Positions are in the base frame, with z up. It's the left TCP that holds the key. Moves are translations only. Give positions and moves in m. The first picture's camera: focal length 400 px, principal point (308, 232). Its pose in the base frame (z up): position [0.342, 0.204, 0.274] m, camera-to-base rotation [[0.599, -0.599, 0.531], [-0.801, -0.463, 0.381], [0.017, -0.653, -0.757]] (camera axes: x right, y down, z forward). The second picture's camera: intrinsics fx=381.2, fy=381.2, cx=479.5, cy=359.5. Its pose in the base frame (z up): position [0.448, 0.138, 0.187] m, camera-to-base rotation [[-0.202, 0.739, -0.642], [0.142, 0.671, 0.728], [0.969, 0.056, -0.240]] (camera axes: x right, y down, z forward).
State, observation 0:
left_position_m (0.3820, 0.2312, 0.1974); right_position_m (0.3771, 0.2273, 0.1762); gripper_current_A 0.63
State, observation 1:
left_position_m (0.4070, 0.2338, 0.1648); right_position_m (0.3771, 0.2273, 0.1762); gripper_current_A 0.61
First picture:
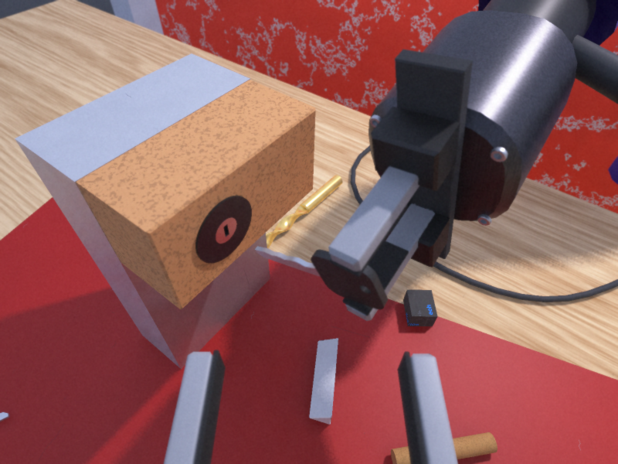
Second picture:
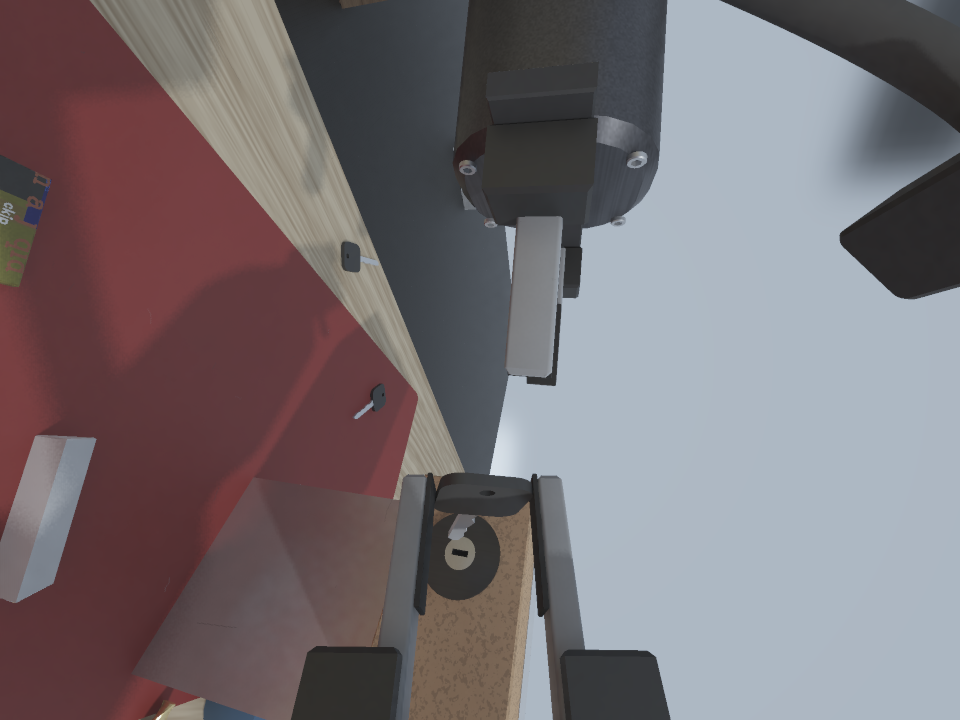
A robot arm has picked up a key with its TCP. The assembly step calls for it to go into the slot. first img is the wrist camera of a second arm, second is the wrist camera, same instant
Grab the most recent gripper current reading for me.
0.61 A
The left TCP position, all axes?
(0.4070, 0.2338, 0.1648)
